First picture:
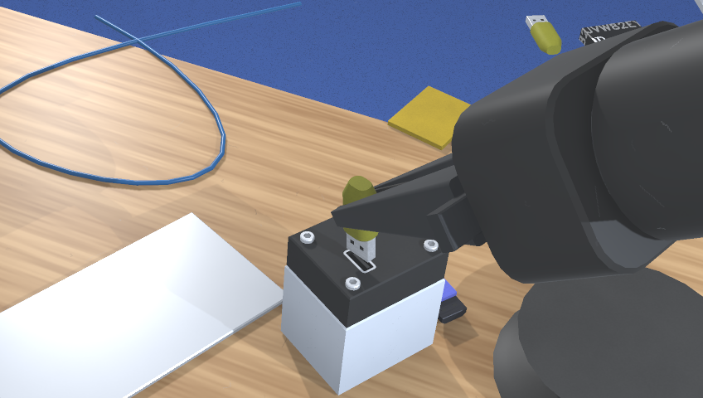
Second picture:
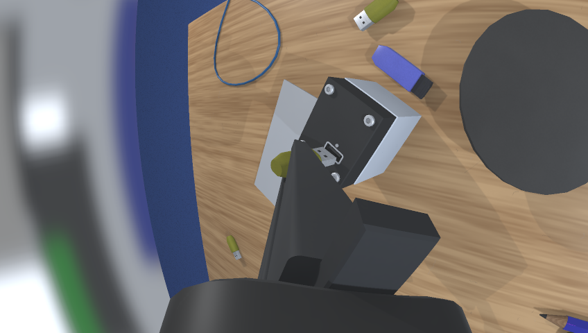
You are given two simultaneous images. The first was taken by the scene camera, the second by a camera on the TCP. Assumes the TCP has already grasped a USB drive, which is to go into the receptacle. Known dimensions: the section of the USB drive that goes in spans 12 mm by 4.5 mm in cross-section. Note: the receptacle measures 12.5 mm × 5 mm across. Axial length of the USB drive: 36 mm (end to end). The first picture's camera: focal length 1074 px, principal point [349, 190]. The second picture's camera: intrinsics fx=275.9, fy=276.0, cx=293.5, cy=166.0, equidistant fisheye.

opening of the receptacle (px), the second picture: [333, 152]
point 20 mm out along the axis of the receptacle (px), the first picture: [364, 223]

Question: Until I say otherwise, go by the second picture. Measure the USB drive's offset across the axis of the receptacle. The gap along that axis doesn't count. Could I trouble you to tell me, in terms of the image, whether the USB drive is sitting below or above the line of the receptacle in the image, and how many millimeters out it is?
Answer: Below, 0.9 mm

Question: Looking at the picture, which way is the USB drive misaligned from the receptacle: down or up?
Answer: Down
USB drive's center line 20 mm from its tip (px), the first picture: [360, 215]
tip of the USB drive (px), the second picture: [328, 155]
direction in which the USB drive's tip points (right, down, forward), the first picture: [0.01, 0.76, 0.65]
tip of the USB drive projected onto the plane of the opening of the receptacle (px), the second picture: [333, 154]
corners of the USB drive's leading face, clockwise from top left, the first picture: [346, 248], [354, 242], [375, 257], [368, 263]

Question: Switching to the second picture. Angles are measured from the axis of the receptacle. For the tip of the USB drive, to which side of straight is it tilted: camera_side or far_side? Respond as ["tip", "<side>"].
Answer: ["tip", "camera_side"]

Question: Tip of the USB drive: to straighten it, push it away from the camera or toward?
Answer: Away
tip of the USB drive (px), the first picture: [361, 252]
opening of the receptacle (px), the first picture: [359, 259]
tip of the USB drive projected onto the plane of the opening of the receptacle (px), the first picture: [359, 261]
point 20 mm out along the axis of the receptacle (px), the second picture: [309, 157]
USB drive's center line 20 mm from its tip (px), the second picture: [301, 161]

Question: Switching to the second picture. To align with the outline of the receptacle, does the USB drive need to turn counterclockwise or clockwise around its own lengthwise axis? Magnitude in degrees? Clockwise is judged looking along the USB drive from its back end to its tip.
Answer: 8° clockwise

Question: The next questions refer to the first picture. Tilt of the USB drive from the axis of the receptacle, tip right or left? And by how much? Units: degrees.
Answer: 6° right
